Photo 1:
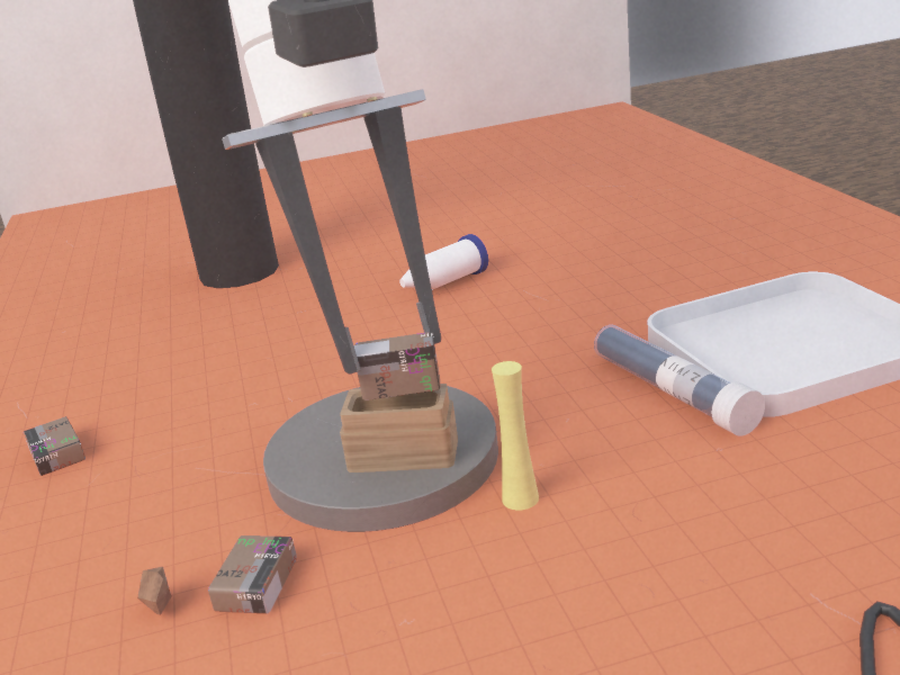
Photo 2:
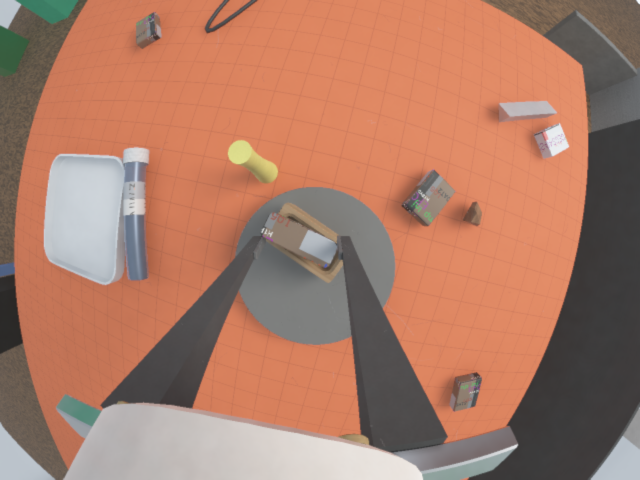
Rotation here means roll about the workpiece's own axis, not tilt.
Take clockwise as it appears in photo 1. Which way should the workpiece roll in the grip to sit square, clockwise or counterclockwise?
counterclockwise
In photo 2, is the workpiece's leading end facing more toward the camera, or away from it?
away
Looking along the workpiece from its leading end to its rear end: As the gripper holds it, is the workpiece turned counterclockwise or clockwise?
counterclockwise
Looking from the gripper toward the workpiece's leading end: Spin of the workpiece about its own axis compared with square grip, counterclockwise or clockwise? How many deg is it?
26° clockwise
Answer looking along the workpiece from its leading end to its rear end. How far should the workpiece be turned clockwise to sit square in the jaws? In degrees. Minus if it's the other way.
26
